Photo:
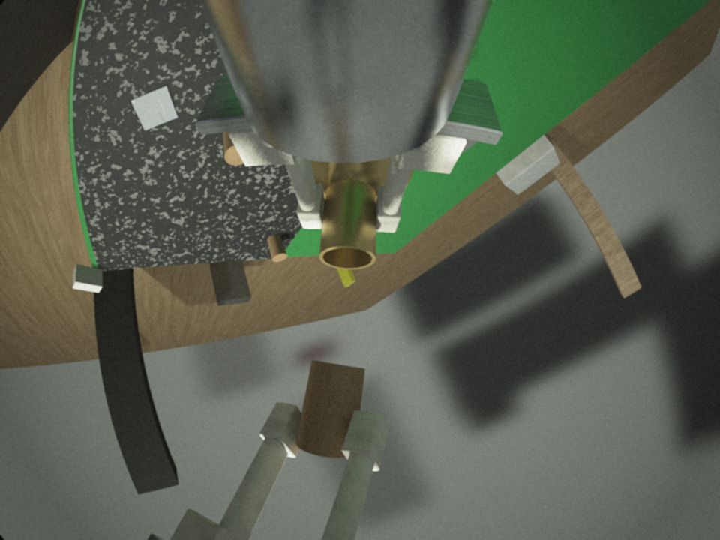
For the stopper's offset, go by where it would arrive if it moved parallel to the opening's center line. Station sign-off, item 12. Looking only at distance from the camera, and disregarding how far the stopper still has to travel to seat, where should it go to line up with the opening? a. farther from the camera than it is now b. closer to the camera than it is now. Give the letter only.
a

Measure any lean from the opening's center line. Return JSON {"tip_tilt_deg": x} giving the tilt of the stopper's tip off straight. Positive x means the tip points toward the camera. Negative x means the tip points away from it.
{"tip_tilt_deg": 3}

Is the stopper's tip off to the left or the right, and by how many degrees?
The right, 7°

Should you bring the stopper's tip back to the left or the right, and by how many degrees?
The left, 7°

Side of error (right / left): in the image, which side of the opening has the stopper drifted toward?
Left

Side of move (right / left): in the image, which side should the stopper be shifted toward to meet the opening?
Right

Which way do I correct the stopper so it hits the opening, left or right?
right
